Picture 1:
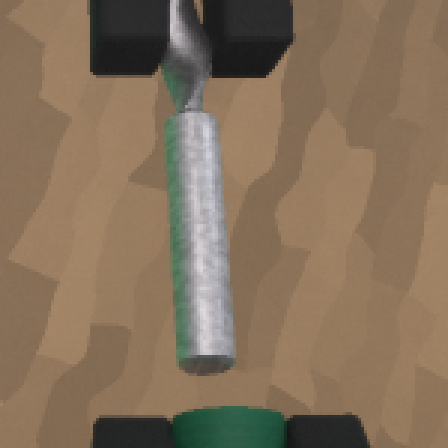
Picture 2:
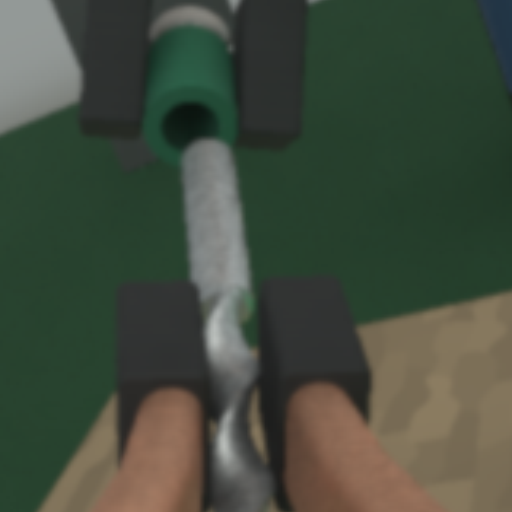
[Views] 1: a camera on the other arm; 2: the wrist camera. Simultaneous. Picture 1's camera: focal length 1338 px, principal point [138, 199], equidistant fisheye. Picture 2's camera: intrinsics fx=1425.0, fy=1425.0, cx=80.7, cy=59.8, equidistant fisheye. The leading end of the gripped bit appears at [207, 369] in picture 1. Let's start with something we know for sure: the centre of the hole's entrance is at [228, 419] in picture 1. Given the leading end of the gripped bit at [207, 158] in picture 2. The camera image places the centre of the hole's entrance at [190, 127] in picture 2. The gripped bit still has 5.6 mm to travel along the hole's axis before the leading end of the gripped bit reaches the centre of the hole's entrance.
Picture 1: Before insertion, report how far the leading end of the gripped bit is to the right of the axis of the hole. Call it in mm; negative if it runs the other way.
-2.1

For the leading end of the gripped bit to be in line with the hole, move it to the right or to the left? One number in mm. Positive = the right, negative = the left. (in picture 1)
2.1

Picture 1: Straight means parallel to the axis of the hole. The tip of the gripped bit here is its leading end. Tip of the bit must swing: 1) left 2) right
1

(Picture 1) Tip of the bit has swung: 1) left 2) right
2

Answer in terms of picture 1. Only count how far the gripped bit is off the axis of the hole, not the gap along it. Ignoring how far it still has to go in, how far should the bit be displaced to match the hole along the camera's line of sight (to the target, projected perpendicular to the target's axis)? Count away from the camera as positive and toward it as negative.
-0.8 mm

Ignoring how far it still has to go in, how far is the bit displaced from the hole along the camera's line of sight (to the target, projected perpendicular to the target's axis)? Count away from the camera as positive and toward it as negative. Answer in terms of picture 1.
+0.8 mm
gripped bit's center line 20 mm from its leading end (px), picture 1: [195, 191]
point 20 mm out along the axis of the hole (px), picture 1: [224, 235]
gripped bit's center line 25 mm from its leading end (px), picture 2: [221, 287]
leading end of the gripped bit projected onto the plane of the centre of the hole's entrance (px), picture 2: [206, 135]
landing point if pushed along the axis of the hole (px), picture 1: [207, 421]

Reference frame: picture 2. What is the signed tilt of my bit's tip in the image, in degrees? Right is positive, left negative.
-2.3°
